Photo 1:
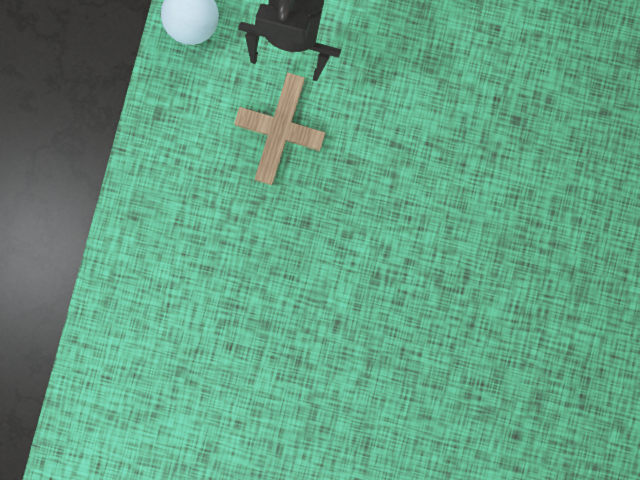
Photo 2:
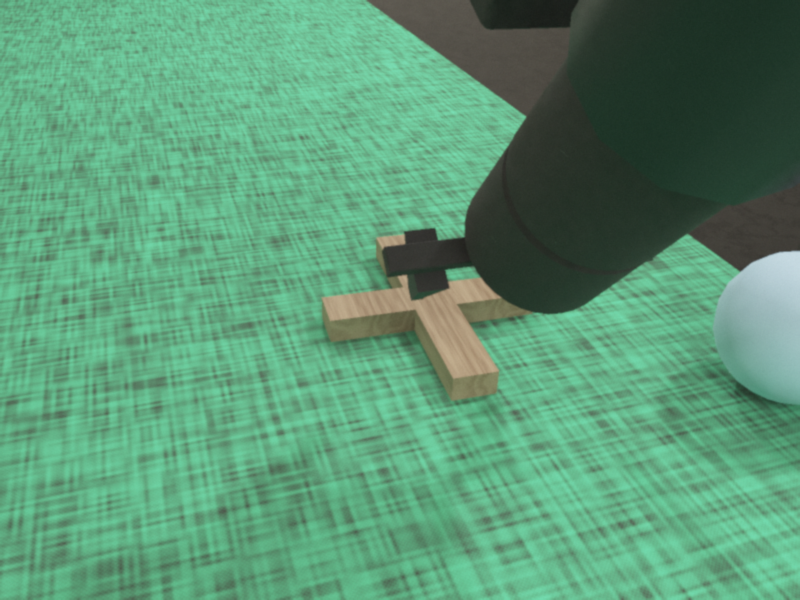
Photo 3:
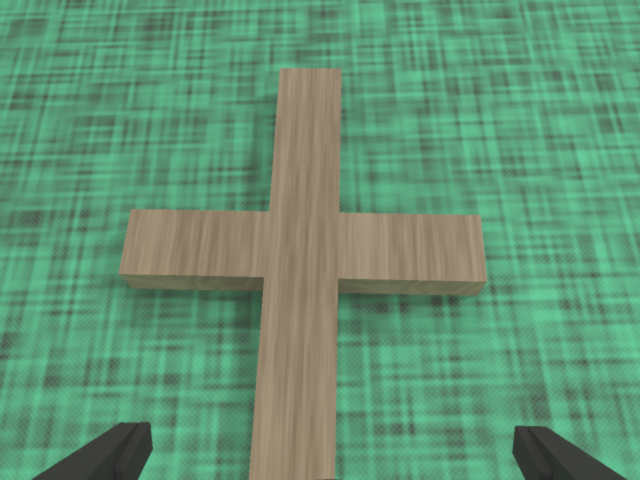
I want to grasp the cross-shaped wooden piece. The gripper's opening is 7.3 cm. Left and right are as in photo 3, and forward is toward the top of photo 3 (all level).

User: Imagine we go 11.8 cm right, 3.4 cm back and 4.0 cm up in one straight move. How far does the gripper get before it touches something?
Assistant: All the way
